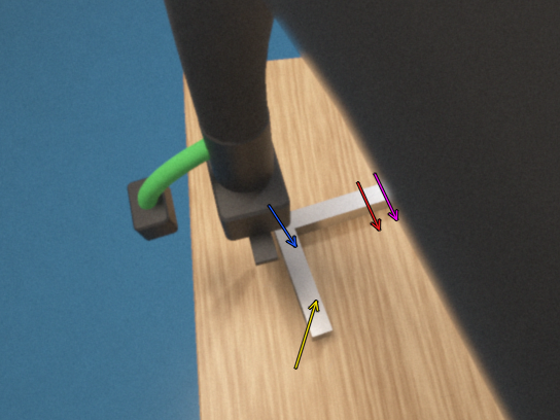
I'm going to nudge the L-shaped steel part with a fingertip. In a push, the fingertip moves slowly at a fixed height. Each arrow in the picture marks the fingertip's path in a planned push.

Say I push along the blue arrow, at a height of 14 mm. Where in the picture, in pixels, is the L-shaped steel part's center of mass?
(328, 237)

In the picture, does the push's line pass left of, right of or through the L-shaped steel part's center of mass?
Left of it

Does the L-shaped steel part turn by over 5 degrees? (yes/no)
yes
